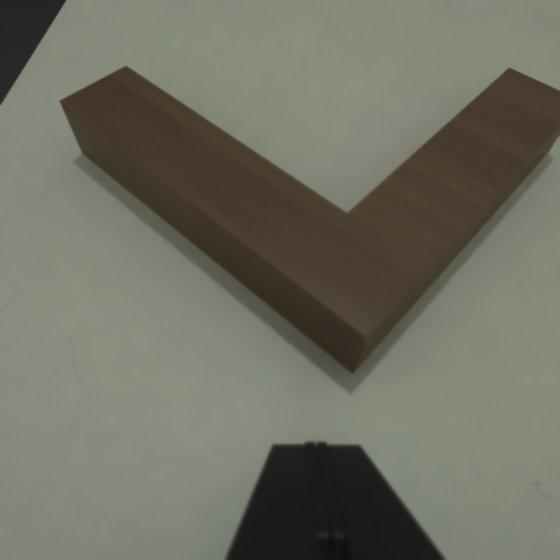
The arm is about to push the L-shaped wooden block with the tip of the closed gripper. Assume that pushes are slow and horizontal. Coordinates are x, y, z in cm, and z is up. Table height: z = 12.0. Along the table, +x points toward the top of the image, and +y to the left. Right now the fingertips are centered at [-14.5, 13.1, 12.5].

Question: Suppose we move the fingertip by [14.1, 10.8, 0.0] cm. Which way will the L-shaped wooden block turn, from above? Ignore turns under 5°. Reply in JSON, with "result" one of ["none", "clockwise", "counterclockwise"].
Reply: {"result": "none"}

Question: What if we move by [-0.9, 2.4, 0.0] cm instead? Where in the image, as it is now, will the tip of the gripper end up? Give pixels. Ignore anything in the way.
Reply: [207, 502]

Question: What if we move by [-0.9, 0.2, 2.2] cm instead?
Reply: [319, 485]
